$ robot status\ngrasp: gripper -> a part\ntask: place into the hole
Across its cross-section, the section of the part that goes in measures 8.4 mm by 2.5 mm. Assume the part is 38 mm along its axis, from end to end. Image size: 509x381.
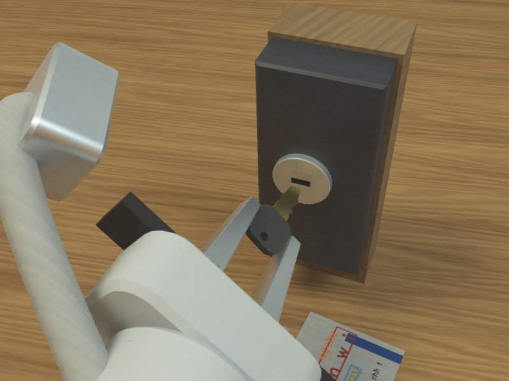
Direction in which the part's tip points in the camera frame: [0.48, -0.58, 0.66]
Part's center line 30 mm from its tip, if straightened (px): [274, 237]
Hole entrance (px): [300, 182]
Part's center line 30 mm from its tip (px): [266, 231]
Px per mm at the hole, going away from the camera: 1.5
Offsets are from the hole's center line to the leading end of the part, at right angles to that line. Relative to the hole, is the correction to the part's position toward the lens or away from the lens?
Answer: Away from the lens
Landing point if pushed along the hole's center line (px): [302, 180]
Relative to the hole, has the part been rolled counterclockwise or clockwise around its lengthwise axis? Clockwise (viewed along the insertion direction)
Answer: Clockwise
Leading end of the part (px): [297, 190]
